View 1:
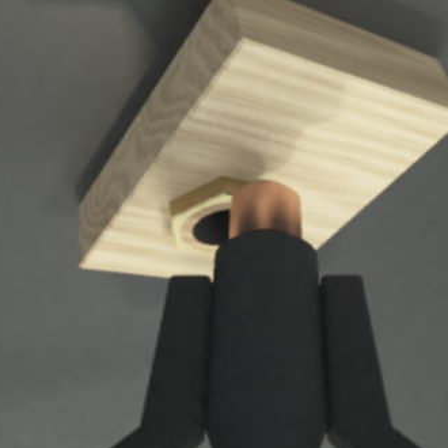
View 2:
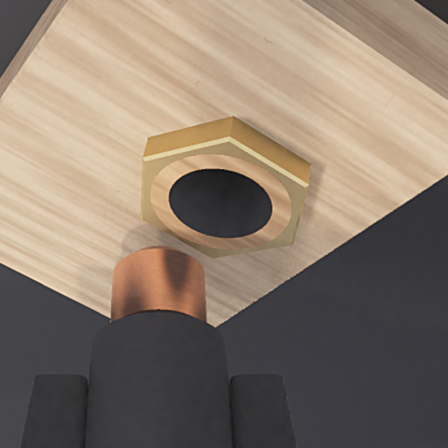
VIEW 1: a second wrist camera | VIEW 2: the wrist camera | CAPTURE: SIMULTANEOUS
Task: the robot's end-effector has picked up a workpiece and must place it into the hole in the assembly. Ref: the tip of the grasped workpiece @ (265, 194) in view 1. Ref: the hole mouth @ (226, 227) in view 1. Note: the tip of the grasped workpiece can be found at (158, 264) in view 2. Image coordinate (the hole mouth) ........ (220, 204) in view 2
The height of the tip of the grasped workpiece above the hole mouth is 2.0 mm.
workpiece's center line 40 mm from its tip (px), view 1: (265, 412)
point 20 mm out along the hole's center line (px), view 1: (241, 317)
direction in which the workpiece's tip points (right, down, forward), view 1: [0.00, -0.74, 0.67]
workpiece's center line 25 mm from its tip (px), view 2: (158, 425)
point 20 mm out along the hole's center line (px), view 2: (197, 328)
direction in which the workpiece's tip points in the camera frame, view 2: [0.00, -0.74, 0.67]
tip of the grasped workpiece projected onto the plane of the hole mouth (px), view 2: (161, 254)
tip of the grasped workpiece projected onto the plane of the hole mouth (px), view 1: (264, 186)
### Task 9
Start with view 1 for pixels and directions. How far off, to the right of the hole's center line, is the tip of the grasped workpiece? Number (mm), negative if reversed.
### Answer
+9.2
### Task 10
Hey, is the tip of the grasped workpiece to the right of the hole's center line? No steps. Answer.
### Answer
yes
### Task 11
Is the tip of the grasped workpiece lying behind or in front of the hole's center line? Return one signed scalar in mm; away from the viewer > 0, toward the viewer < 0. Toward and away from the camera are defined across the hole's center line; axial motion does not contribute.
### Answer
-12.5
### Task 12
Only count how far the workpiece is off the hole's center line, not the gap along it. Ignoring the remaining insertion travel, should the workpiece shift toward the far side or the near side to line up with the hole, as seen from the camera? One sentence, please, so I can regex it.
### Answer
It should shift toward the far side.
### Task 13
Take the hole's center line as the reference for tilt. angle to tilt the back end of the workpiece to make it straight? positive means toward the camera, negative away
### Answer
-2°
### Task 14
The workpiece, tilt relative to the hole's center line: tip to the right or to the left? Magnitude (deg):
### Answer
right, 11 degrees
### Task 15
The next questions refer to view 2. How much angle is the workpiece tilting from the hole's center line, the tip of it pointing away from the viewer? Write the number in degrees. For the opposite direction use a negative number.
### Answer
0
